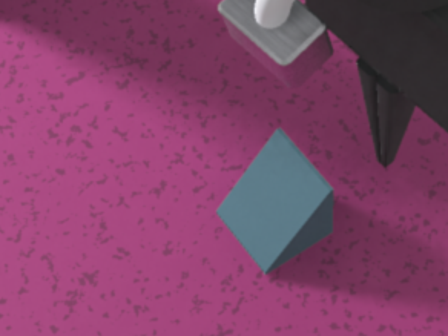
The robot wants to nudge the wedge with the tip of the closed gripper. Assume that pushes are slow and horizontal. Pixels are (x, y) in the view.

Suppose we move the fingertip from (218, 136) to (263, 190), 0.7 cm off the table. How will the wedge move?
It slides along with almost no turn.
